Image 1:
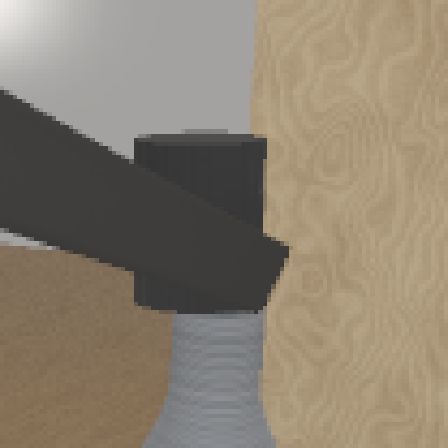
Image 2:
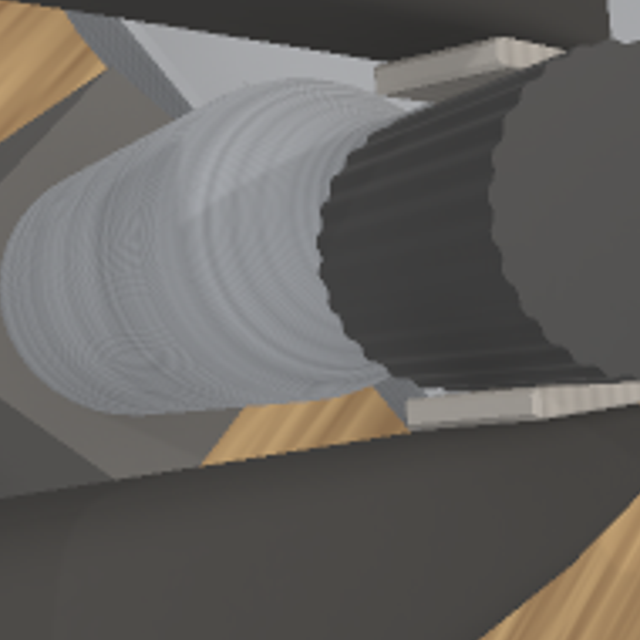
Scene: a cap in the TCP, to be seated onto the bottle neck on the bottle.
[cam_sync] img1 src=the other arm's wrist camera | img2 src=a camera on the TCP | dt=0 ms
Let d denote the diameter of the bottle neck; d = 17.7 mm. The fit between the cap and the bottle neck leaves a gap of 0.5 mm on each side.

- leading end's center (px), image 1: (196, 299)
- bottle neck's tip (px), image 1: (219, 307)
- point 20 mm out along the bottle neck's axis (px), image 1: (226, 201)
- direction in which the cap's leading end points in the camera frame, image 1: [0.02, 0.93, 0.36]
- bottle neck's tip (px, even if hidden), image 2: (498, 183)
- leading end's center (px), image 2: (452, 251)
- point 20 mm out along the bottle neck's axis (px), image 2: (628, 145)
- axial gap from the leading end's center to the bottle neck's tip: 3.0 mm
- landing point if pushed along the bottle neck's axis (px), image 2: (435, 255)
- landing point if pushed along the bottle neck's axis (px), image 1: (195, 315)
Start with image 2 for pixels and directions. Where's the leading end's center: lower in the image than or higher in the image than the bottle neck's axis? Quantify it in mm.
4.6 mm lower
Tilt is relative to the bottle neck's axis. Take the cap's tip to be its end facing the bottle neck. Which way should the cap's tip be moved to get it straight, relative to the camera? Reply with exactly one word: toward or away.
toward
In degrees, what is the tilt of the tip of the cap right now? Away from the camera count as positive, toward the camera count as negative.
+2°
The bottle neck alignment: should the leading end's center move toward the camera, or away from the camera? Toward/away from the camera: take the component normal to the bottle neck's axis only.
away
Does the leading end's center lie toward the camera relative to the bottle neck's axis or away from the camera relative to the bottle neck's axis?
toward
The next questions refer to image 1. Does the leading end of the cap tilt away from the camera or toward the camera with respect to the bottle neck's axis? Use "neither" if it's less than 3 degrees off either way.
neither
